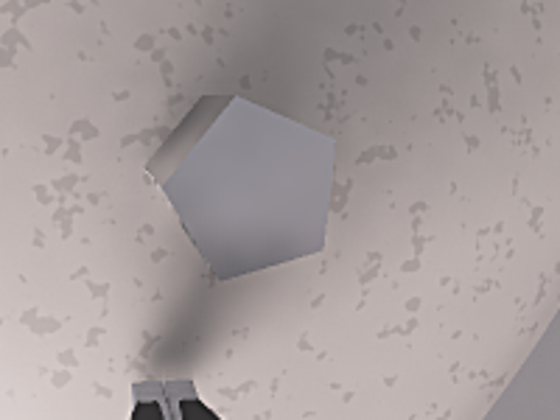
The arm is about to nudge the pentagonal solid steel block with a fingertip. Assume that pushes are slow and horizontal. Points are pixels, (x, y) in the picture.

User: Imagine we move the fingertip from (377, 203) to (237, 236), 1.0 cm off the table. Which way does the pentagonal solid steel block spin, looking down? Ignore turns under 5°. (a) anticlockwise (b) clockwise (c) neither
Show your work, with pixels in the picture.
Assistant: In the picture, it goes mostly left.
The center of mass is at (237, 180). Projected to the push's height, it's at (231, 176).
The push's line passes below the center of mass.
Pushing left, below the center of mass, turns it clockwise.
Answer: b
